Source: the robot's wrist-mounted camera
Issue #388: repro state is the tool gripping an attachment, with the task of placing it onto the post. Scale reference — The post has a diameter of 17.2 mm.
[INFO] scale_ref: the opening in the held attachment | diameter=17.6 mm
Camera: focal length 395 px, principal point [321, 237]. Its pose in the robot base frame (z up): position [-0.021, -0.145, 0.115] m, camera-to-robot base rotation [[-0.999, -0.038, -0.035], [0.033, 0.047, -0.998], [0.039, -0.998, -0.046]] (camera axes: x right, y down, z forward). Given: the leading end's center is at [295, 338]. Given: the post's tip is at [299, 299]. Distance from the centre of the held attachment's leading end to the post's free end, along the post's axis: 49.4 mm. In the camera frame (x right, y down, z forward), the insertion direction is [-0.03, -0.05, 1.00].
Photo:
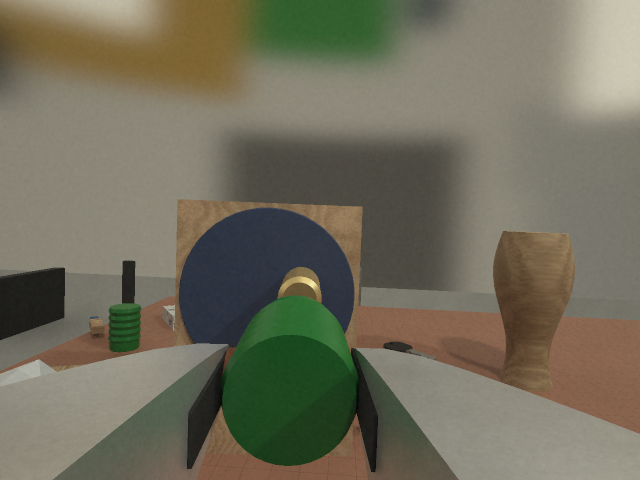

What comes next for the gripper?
It's lined up and straight, so slide it straight on.
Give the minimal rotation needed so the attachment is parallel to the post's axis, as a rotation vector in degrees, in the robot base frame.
[0, 0, 0]
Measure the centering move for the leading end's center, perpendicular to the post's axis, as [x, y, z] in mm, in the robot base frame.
[0.0, 0.0, 0.0]
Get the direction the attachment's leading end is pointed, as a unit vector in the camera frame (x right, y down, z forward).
[-0.04, -0.05, 1.00]
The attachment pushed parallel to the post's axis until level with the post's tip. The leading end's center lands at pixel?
[299, 299]
